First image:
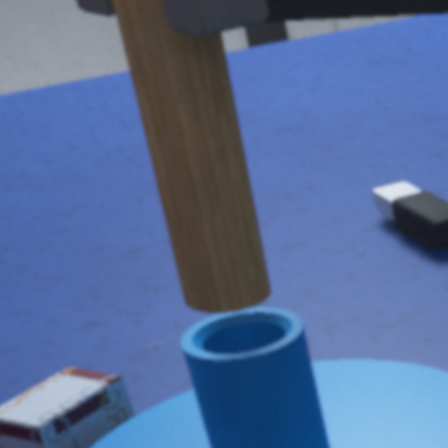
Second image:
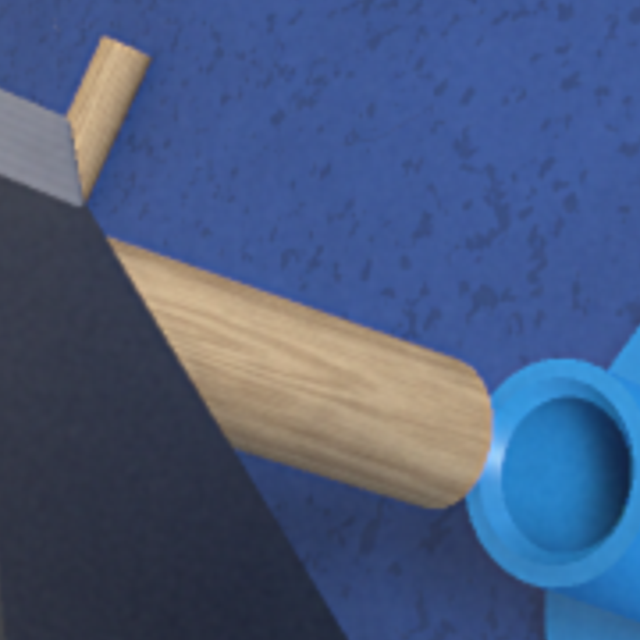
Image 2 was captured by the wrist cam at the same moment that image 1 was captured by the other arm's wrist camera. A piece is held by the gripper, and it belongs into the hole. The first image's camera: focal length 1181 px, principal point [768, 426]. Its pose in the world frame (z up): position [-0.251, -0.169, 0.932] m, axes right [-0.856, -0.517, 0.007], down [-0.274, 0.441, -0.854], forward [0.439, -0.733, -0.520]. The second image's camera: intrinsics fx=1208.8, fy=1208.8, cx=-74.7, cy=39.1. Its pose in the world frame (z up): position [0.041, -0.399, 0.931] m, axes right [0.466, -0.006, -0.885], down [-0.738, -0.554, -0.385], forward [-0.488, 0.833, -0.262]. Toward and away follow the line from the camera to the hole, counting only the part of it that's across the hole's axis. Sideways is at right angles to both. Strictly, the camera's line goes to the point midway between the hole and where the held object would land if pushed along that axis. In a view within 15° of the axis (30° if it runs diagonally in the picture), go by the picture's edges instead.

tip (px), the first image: [228, 294]
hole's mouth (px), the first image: [242, 332]
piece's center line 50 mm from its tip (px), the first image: [177, 60]
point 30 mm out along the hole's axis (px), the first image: [211, 204]
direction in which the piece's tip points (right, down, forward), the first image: [-0.05, 0.84, 0.54]
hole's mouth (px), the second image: [551, 468]
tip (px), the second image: [435, 431]
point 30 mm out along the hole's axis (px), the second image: [343, 387]
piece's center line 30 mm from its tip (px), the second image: [215, 358]
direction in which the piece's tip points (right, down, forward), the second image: [0.91, 0.34, 0.24]
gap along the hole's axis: 12 mm
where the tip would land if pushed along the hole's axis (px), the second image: [512, 460]
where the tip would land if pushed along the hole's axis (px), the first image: [240, 343]
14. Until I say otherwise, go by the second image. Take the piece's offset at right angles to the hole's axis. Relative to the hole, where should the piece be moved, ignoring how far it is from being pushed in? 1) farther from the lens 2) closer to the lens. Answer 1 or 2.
2
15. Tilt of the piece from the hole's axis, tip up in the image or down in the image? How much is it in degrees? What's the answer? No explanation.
up, 2 degrees
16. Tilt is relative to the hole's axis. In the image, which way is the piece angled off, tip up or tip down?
Tip up
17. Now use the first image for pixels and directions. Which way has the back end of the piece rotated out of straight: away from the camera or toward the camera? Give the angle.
Toward the camera, 3°
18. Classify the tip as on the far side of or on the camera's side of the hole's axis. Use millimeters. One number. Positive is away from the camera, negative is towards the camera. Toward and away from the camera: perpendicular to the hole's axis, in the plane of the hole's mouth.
-6
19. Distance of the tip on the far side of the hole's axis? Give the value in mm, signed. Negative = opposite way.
-6
